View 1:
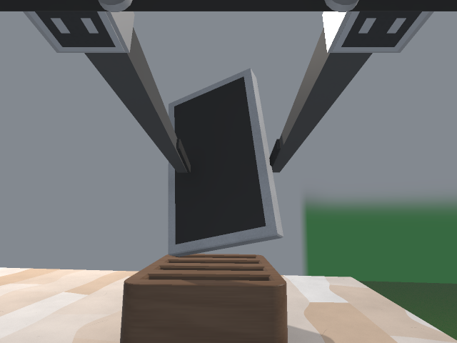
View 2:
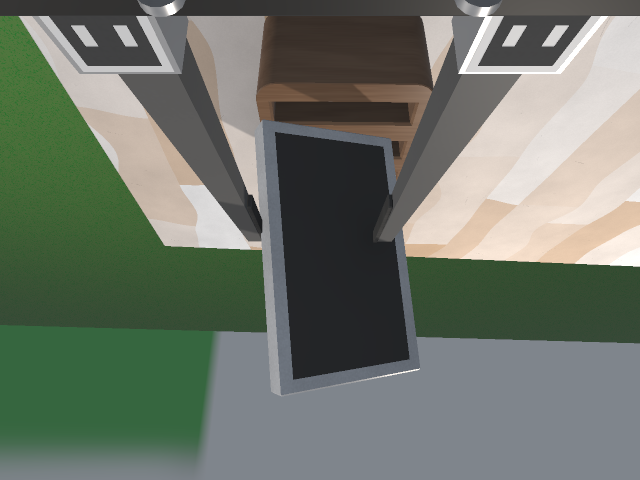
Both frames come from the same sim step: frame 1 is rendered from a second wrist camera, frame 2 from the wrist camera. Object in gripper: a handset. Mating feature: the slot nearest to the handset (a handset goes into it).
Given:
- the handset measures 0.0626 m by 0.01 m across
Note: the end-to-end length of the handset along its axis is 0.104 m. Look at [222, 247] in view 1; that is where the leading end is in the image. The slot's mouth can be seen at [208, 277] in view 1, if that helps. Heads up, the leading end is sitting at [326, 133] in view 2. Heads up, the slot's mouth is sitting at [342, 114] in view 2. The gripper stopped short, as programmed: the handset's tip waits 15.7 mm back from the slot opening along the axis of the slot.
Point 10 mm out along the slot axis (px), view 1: [208, 257]
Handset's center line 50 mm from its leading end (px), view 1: [216, 161]
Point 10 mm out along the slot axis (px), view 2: [343, 130]
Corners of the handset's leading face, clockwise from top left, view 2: [263, 119], [388, 138], [378, 145], [256, 129]
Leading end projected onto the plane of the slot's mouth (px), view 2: [326, 107]
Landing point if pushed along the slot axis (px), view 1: [222, 278]

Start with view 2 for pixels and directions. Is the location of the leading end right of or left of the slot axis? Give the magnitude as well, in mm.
Left, 7.4 mm

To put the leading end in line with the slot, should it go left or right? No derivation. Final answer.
Right

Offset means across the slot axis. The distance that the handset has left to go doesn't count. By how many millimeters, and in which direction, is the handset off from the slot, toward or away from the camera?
4.6 mm toward the camera

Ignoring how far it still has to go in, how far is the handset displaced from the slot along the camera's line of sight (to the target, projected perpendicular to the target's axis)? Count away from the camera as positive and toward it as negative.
-4.6 mm

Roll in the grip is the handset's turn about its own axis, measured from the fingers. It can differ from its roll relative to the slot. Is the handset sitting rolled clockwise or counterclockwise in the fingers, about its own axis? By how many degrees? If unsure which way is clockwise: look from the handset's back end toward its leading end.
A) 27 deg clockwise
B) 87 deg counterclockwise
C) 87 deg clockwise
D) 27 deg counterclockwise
A

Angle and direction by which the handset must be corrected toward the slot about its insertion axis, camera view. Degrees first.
26° counterclockwise

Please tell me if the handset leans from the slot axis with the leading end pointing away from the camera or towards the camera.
Towards

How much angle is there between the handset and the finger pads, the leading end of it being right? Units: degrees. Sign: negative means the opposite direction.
-5
